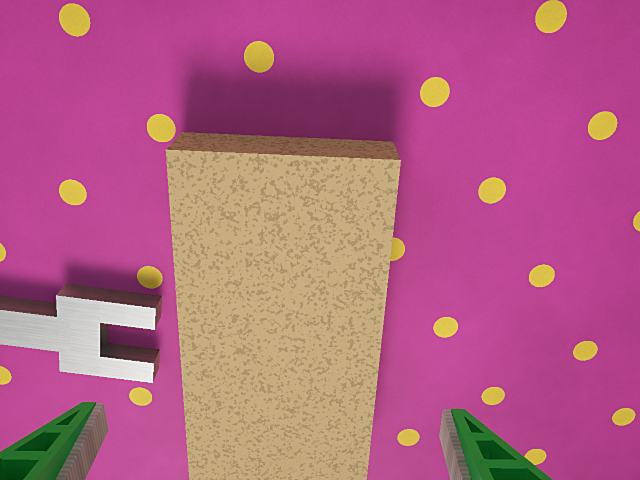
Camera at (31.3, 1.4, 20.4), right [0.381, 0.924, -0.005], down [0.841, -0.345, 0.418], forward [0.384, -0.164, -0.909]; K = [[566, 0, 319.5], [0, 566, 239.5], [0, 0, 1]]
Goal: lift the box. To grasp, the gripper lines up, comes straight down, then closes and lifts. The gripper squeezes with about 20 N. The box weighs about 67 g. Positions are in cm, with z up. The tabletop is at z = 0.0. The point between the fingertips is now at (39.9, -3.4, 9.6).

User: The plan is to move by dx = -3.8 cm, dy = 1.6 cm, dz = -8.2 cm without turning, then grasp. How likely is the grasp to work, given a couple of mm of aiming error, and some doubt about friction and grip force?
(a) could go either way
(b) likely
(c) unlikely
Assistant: a
